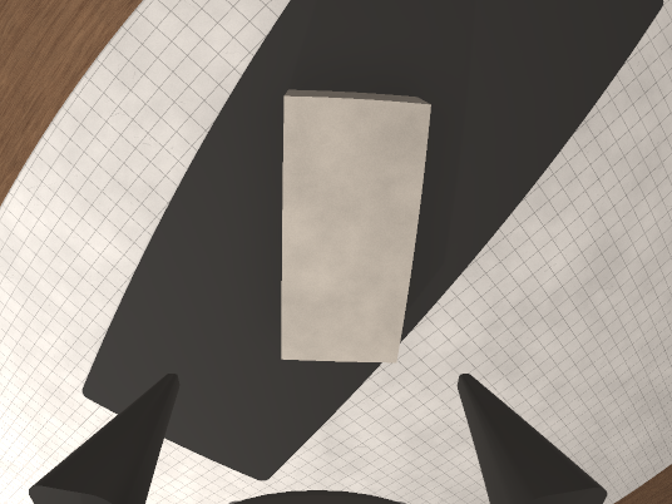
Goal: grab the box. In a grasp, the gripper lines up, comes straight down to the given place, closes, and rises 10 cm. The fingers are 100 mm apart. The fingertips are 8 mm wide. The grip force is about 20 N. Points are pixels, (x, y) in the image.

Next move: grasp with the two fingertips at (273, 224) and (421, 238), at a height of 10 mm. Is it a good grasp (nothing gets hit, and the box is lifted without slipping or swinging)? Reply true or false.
true
